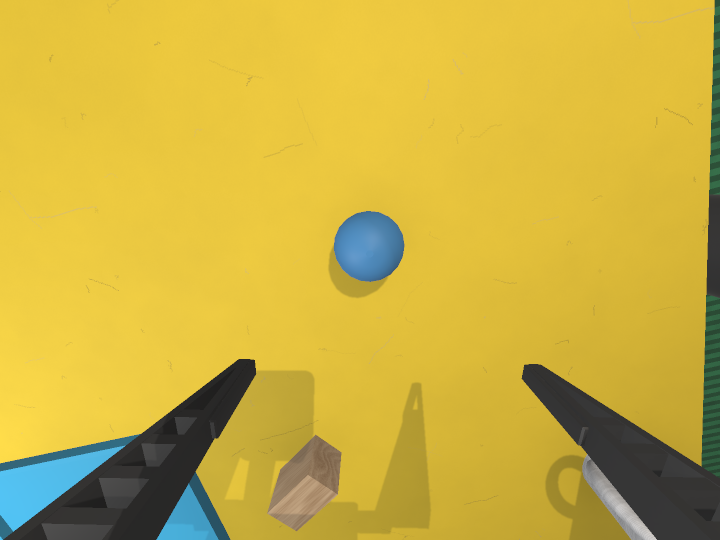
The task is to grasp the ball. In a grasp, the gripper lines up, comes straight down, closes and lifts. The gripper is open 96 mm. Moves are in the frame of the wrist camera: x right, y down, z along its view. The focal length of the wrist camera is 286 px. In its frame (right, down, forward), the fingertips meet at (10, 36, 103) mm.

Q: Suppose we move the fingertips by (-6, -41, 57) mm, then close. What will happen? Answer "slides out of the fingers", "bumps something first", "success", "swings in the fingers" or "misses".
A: slides out of the fingers
